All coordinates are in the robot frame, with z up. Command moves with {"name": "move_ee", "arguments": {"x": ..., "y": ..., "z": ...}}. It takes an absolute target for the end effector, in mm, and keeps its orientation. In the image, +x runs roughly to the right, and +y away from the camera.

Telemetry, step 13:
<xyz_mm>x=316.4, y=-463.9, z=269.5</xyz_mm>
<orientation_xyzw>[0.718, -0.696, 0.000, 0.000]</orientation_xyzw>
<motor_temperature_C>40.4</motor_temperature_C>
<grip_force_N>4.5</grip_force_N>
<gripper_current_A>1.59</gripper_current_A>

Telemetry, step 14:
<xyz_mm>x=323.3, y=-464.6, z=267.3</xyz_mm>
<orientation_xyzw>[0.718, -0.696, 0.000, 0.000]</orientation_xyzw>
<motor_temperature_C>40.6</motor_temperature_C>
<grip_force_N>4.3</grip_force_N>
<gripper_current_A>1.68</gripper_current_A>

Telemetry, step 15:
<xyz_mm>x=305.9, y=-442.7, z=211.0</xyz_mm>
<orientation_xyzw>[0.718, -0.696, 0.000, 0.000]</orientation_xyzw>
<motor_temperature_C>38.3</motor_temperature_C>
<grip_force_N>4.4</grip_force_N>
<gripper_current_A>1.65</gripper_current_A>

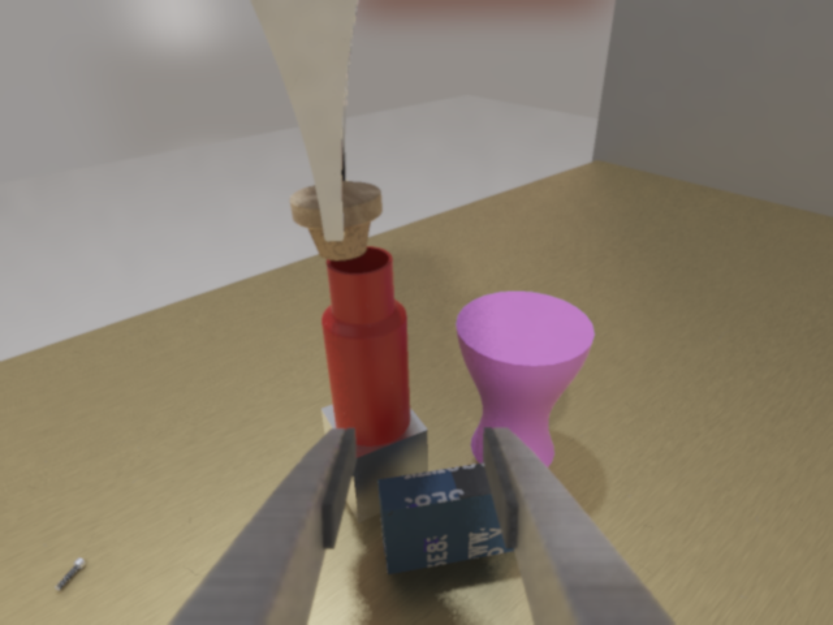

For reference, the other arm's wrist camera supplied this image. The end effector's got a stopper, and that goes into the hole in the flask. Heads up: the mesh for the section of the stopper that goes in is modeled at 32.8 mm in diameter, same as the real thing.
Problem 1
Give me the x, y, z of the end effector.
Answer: x=305.9, y=-442.7, z=211.0
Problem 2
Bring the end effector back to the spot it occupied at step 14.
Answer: {"name": "move_ee", "arguments": {"x": 323.3, "y": -464.6, "z": 267.3}}
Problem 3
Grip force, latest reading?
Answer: 4.4 N
